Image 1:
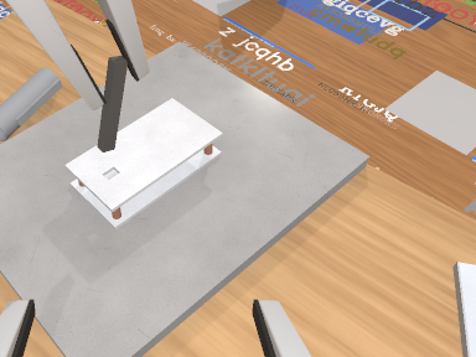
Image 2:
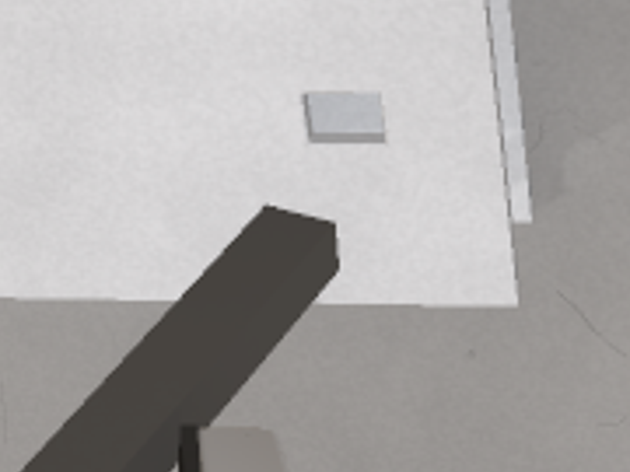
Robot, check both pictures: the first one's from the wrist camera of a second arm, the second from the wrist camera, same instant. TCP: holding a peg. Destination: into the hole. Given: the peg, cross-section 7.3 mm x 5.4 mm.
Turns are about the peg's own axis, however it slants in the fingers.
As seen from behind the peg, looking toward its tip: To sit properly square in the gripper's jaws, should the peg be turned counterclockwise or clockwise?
Clockwise
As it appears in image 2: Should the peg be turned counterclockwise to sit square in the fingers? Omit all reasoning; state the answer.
No
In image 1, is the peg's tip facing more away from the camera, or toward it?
Away
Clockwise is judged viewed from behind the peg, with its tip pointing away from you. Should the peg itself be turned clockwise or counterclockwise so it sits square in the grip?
Clockwise
